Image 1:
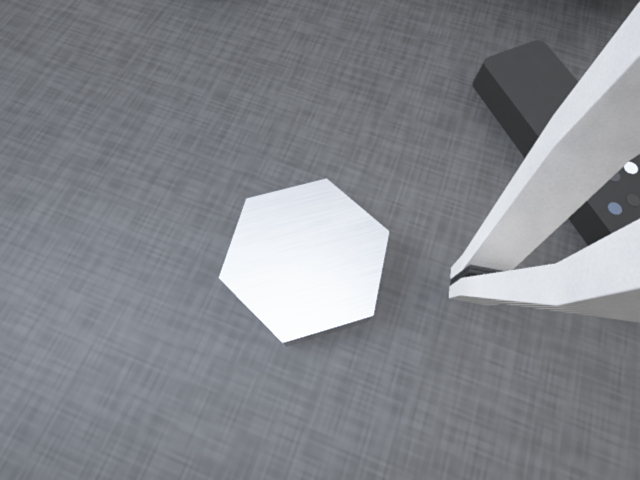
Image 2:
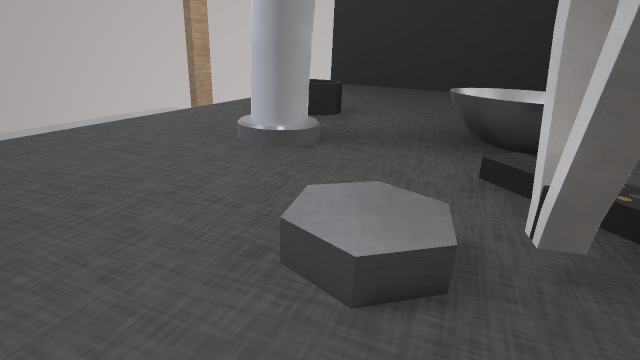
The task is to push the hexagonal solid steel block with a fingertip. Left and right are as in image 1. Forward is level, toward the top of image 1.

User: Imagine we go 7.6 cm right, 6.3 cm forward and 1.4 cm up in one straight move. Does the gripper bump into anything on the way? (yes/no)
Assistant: no
